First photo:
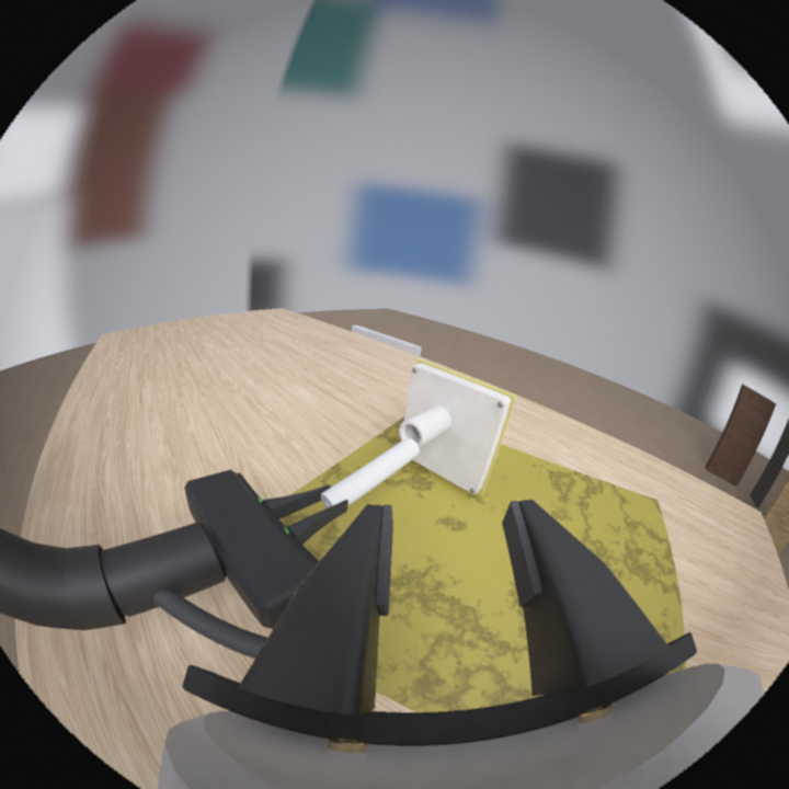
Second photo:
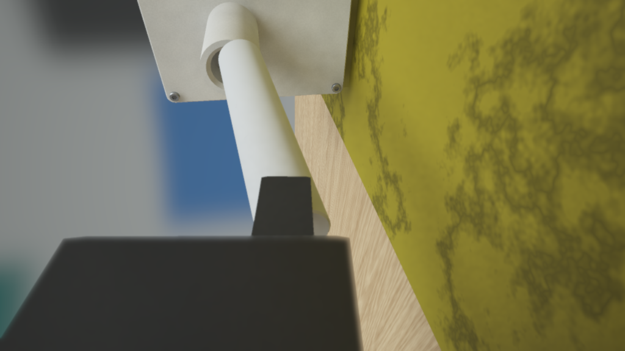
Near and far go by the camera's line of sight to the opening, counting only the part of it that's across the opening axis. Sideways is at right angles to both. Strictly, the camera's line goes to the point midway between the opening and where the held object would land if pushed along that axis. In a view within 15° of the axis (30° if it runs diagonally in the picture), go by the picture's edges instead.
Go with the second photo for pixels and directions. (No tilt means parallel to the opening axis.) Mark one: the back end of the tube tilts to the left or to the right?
right
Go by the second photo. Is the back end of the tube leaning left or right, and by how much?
Right, 8°
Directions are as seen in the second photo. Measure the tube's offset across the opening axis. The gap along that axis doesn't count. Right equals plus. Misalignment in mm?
4.3 mm
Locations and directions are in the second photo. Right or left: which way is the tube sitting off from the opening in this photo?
right
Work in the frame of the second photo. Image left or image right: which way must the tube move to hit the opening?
Image left
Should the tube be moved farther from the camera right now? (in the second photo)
Yes
